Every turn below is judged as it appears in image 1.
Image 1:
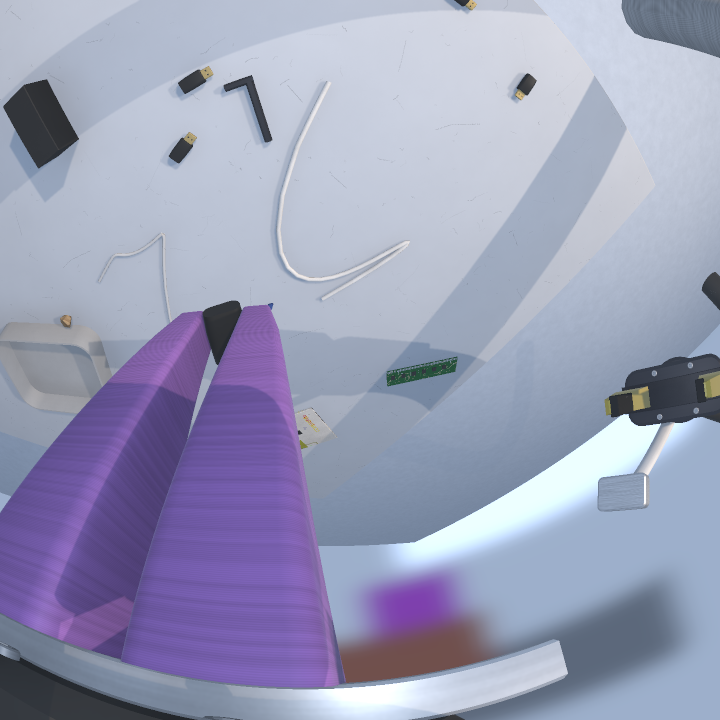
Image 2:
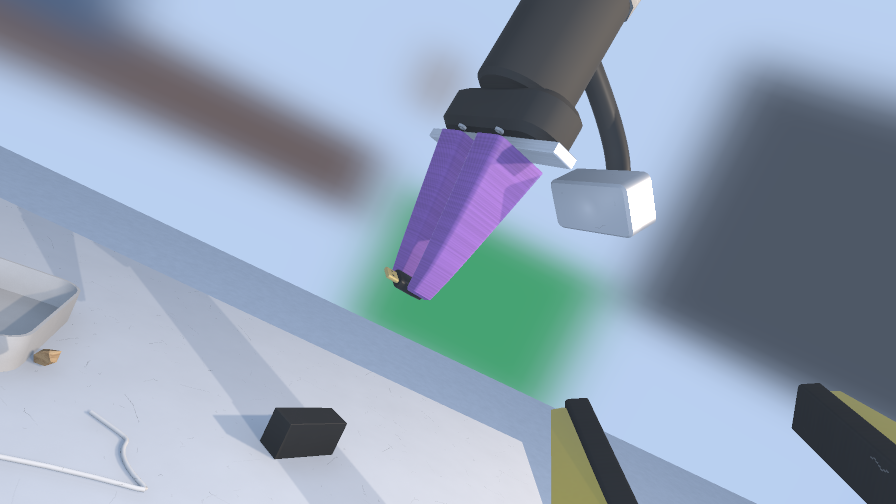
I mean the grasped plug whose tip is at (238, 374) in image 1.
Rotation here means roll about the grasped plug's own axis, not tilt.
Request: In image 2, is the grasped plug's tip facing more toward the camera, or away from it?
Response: Toward
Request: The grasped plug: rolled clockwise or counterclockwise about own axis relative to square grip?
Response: Counterclockwise
